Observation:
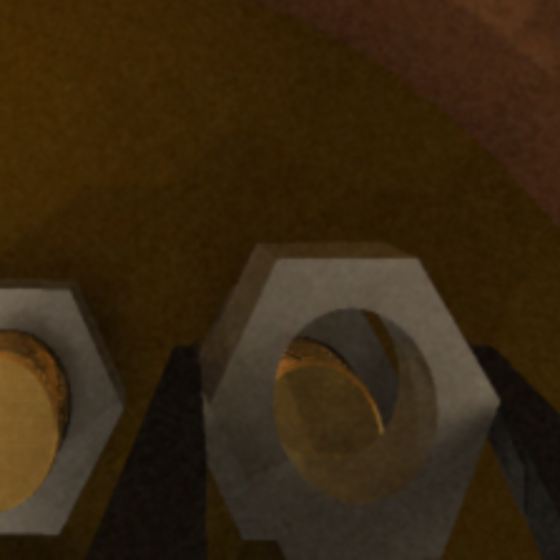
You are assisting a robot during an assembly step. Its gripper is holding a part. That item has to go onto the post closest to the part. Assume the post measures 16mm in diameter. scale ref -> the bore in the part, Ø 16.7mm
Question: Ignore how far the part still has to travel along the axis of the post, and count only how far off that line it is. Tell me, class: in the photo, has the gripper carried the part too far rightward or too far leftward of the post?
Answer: It has carried it too far rightward.

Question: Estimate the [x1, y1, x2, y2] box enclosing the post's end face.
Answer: [253, 365, 381, 518]

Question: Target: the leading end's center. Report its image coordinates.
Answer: (326, 371)

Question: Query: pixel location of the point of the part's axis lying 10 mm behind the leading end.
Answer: (347, 394)

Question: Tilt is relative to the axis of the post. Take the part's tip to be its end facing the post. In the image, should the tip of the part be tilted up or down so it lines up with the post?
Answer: down

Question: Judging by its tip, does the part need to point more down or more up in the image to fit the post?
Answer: down

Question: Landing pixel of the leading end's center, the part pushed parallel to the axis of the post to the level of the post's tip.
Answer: (319, 364)

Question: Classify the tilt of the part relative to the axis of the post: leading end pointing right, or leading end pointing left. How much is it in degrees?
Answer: 4° left

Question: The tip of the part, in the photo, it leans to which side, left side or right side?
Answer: left

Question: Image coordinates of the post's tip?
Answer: (317, 440)

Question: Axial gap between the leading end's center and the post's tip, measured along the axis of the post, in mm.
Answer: Can't tell exactly from nearly end-on: probably 0 to 15 mm. A look from the side would help.

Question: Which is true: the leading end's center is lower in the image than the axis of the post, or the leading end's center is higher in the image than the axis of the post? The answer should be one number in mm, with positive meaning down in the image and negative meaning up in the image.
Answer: -7

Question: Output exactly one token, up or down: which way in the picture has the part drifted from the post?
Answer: up

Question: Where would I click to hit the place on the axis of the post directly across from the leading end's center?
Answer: (323, 450)

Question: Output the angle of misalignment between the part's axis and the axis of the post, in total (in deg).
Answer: 5
